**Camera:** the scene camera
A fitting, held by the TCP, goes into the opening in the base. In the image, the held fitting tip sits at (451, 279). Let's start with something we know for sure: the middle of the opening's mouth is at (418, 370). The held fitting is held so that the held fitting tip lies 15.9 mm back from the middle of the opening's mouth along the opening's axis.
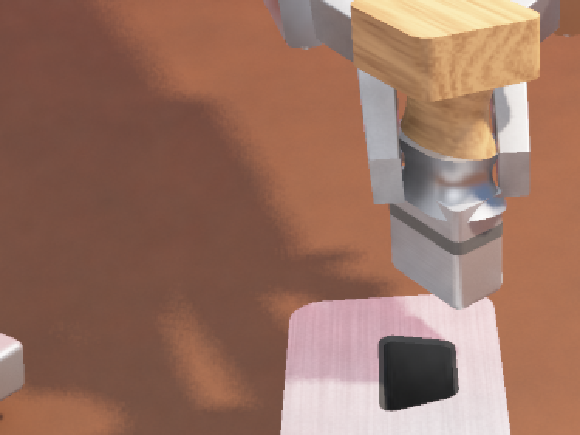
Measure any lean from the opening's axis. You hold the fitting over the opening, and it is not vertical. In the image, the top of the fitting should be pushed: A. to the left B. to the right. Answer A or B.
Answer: A

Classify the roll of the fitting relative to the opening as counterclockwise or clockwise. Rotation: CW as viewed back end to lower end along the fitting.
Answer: Counterclockwise

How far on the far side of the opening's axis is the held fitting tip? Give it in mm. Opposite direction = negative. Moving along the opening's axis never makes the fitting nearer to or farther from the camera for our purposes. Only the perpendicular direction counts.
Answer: 11.3

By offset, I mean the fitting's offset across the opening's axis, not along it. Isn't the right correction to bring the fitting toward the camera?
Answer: Yes

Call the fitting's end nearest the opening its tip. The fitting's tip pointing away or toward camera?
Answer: toward

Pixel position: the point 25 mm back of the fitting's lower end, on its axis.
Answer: (448, 173)

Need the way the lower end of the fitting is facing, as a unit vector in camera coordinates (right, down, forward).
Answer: [-0.03, 0.84, 0.54]

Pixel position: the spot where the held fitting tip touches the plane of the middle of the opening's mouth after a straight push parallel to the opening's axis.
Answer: (455, 340)
